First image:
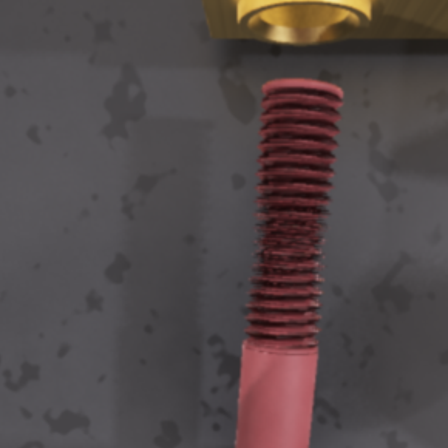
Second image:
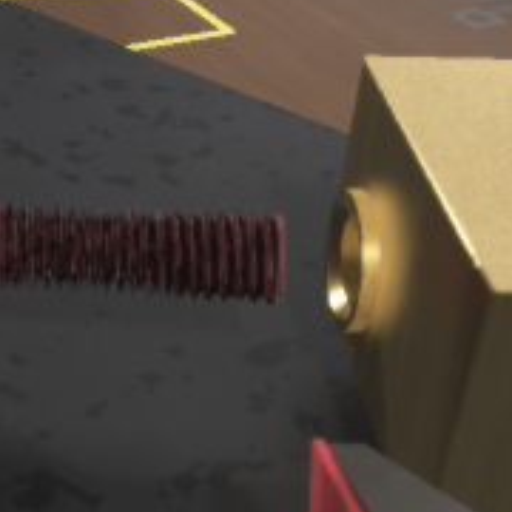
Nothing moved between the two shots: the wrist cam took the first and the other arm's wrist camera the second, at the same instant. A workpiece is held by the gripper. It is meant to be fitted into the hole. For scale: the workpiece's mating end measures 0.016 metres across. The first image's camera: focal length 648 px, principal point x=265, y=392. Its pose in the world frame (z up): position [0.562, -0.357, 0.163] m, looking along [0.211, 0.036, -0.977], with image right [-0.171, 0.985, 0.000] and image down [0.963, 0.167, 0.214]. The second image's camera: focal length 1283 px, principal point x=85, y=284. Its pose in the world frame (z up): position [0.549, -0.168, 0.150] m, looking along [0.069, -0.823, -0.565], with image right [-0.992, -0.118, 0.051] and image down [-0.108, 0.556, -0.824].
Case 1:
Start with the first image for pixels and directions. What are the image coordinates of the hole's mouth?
x=303, y=25
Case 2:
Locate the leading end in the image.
x=302, y=88
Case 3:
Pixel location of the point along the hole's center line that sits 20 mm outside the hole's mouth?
x=302, y=139
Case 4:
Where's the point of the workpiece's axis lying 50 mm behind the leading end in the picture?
x=280, y=348
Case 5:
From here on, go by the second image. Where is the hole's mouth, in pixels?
x=342, y=260
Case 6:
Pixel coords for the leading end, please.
x=279, y=259
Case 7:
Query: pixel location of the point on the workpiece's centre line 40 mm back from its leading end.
x=46, y=247
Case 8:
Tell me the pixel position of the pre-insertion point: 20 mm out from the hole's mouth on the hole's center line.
x=227, y=258
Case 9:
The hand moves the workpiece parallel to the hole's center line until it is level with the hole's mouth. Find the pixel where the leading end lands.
x=342, y=260
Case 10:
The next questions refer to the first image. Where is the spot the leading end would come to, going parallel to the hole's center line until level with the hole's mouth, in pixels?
x=303, y=25
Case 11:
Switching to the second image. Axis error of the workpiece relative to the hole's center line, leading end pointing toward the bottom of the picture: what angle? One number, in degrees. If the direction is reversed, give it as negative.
+2.2
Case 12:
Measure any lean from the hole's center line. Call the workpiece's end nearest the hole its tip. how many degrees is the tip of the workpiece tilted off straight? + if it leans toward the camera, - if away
+4.1°
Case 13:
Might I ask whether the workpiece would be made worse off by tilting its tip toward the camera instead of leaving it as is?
Yes
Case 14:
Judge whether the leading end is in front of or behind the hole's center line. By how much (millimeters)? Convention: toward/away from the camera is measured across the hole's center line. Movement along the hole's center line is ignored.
0.0 mm
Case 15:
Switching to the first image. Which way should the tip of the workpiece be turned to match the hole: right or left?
Left
